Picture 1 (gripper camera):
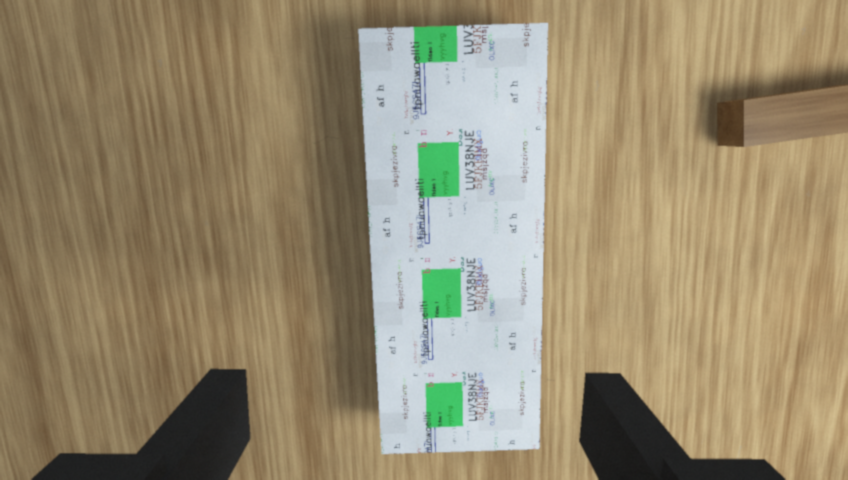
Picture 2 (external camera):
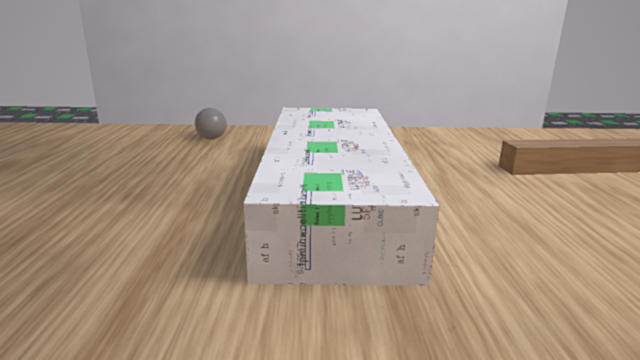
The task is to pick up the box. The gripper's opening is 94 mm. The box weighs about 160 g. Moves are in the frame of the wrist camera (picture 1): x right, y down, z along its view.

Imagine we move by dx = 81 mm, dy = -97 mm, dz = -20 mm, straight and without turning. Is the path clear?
Yes.
